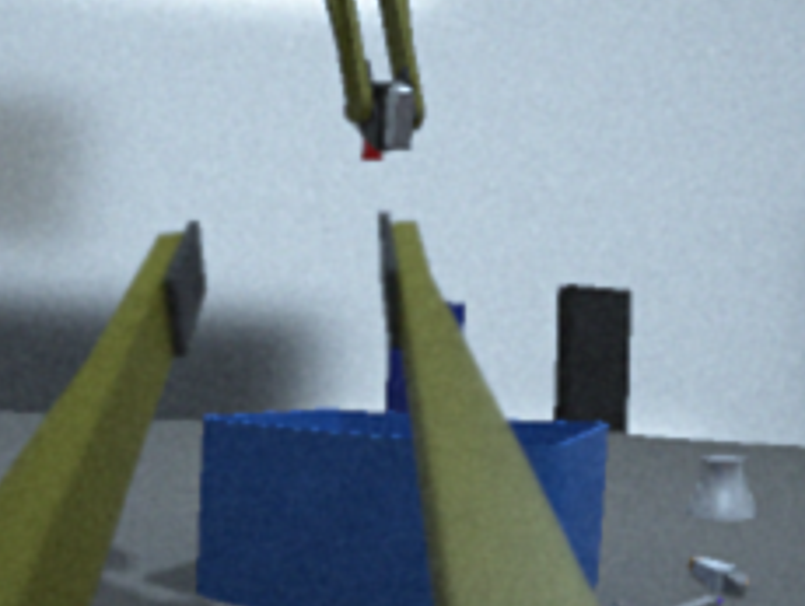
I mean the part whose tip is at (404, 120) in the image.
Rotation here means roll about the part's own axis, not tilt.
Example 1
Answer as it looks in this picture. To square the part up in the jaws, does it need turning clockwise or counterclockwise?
clockwise
